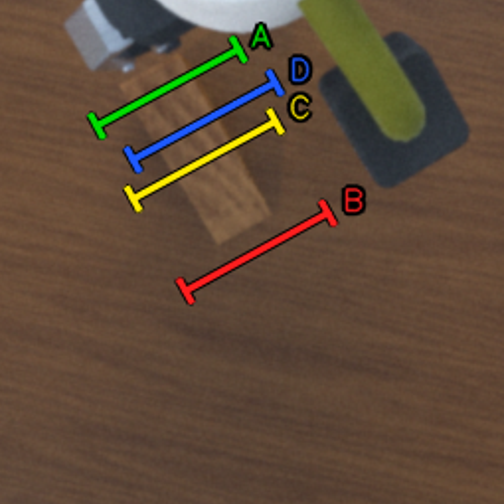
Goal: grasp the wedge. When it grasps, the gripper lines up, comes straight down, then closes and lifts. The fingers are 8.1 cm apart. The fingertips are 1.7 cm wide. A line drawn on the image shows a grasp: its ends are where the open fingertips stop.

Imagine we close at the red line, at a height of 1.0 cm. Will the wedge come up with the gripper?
No
